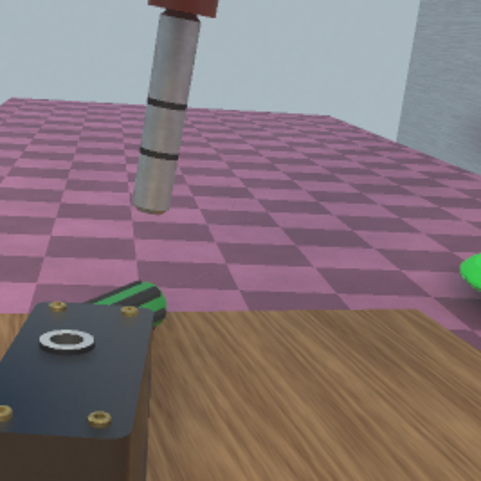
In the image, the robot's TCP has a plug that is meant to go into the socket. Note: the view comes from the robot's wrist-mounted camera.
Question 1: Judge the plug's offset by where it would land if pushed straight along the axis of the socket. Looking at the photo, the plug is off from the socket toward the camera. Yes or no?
Yes
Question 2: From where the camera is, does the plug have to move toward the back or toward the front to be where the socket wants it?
back
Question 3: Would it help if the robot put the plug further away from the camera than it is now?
Yes
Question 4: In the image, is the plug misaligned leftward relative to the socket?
No
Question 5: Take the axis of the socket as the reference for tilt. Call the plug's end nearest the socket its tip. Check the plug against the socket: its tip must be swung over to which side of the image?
Right
